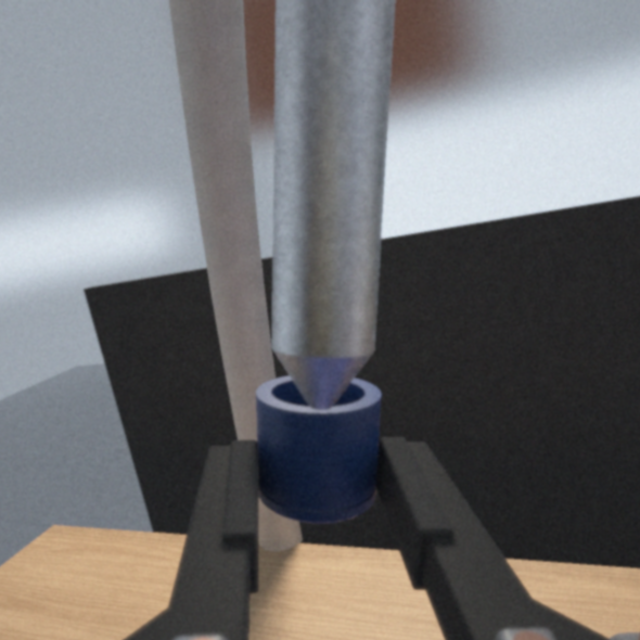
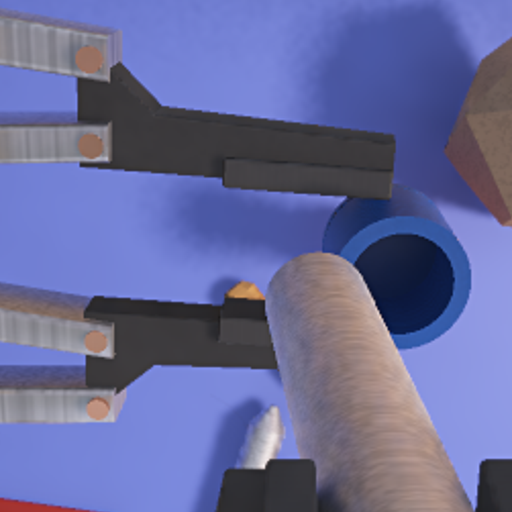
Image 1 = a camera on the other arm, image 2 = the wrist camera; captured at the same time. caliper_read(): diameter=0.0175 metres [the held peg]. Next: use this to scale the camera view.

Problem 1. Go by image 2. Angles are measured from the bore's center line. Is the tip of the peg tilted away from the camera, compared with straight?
No
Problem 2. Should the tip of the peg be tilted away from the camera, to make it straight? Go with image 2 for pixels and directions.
Yes
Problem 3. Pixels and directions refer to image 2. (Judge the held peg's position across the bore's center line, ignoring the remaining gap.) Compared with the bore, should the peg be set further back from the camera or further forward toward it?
Further back
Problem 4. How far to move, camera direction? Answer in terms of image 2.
7 mm away from the camera.
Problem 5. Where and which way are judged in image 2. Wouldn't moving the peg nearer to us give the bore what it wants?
No
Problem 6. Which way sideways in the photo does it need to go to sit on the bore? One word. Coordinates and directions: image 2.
right
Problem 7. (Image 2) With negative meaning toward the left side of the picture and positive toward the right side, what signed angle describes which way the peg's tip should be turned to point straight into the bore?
+3°
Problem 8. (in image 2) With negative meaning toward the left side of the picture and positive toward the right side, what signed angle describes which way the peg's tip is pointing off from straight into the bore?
-3°
